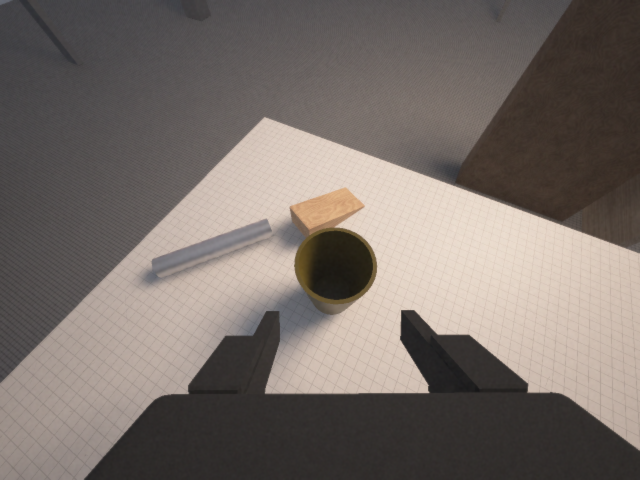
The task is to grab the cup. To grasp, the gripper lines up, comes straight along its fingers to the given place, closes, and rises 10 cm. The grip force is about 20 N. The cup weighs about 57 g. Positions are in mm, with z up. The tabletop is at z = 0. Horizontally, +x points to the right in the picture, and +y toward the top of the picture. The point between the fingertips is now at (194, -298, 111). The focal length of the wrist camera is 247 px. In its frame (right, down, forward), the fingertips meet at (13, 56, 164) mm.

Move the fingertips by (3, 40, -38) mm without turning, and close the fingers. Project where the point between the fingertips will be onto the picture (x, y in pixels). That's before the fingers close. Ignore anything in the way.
(339, 284)

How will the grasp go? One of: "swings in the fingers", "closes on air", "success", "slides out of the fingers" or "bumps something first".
success

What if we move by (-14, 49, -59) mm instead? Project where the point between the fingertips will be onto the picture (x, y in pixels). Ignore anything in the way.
(319, 282)

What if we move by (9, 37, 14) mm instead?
(351, 264)

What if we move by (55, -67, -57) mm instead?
(412, 431)

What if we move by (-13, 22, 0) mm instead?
(320, 292)

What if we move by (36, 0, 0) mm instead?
(394, 324)

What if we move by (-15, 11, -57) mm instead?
(317, 322)

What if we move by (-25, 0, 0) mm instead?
(302, 324)

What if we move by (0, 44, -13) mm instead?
(336, 270)
